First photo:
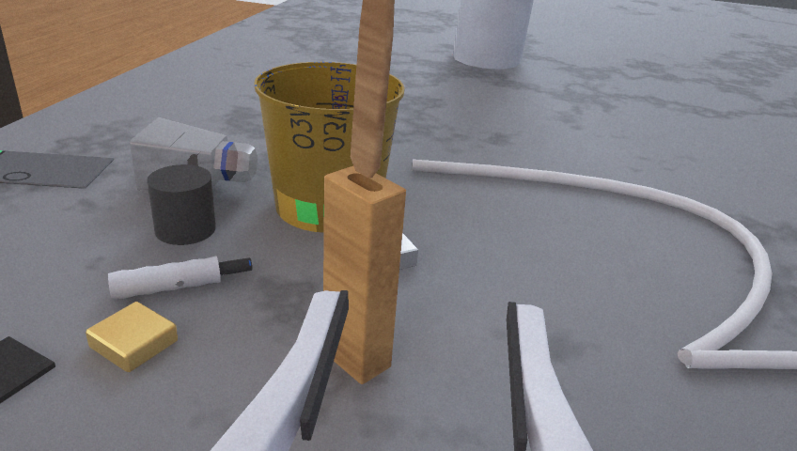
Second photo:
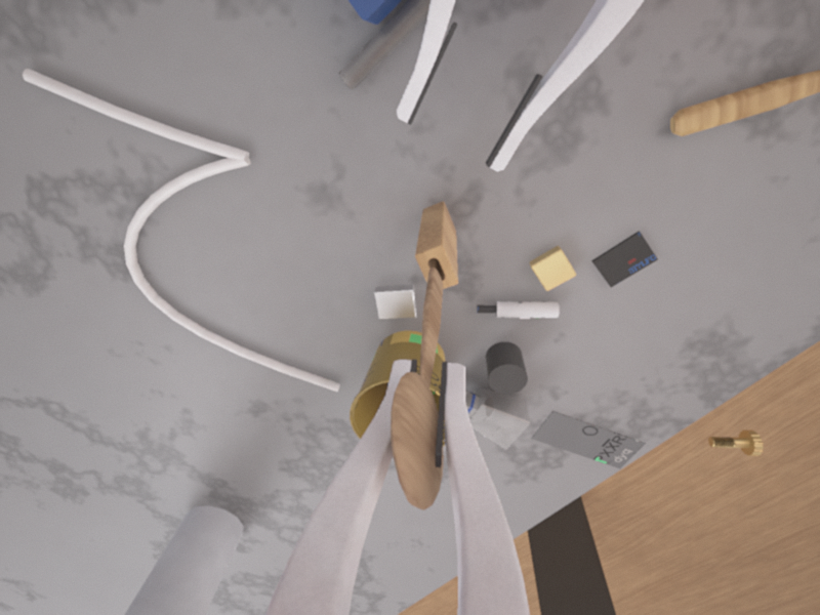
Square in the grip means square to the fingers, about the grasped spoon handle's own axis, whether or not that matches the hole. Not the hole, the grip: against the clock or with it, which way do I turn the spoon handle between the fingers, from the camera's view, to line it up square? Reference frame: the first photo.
with

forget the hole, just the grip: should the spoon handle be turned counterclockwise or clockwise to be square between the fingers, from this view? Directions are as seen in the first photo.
clockwise

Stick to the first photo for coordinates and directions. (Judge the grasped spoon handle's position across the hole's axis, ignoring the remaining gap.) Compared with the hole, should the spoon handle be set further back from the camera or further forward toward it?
Further forward

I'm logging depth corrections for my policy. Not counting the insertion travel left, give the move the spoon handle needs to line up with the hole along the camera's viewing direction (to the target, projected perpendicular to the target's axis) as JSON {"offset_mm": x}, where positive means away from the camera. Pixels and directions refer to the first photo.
{"offset_mm": -1.1}

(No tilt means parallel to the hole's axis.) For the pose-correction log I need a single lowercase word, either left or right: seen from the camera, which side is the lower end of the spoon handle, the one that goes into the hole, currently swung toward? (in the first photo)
left

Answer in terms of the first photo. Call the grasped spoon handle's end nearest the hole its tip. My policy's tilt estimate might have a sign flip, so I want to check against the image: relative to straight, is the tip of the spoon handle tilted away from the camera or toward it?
The tip is tilted away from the camera.
